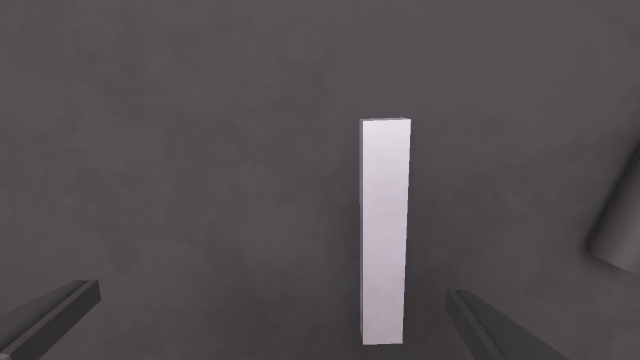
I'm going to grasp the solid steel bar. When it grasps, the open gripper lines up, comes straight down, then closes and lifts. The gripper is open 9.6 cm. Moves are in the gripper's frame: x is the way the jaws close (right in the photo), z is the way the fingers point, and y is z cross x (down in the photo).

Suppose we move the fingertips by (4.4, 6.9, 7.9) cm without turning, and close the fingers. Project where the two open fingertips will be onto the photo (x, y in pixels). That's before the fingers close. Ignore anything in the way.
(284, 317) and (451, 321)

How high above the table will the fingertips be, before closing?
0.9 cm

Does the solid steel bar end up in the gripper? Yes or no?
Yes

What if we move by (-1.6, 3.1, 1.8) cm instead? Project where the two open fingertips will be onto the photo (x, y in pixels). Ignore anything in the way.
(100, 335) and (369, 341)

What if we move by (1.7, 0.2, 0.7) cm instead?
(173, 281) and (489, 290)

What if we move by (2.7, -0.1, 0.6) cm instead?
(205, 275) and (525, 284)

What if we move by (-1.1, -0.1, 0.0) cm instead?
(58, 284) and (405, 293)
